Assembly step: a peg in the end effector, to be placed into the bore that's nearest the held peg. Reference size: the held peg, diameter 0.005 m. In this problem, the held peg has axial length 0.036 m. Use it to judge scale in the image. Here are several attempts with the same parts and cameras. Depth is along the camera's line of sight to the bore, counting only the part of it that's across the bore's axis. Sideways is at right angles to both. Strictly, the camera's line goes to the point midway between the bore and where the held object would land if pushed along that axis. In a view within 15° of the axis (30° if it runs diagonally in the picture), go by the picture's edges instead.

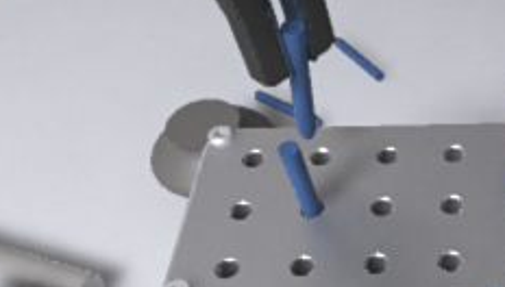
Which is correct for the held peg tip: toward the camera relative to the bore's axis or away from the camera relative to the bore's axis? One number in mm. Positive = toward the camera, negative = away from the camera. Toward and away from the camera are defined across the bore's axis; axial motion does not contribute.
1.0
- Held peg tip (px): [307, 135]

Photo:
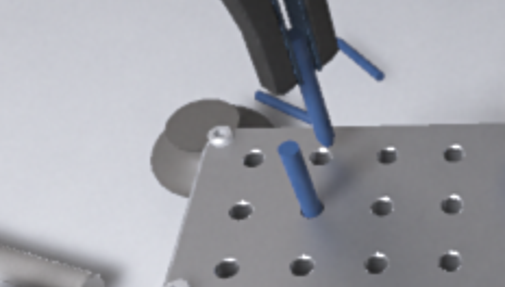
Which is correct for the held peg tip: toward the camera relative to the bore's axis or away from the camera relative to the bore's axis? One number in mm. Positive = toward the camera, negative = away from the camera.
-2.0
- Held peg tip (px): [328, 143]

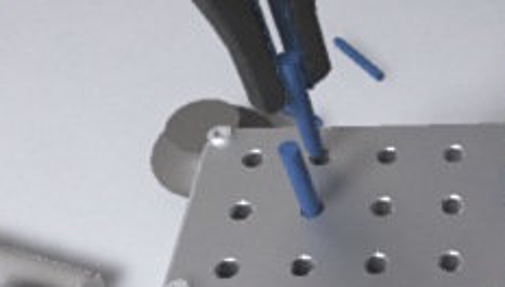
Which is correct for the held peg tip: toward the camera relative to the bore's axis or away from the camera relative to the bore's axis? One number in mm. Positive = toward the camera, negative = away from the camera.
-1.7
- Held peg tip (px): [315, 153]
